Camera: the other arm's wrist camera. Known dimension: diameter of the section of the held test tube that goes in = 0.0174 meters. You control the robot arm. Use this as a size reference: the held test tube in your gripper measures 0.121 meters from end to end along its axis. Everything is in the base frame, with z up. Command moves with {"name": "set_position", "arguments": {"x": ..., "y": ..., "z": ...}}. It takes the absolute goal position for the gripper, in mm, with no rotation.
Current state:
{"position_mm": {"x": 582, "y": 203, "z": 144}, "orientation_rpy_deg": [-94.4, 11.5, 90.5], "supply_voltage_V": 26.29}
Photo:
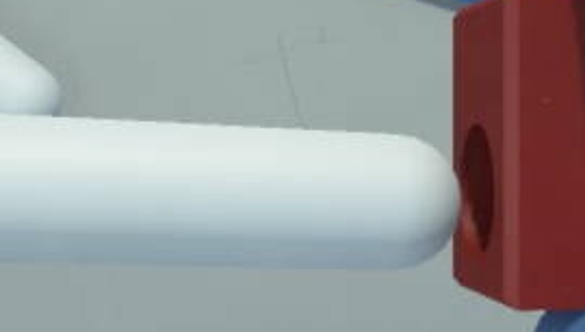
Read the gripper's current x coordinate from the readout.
582
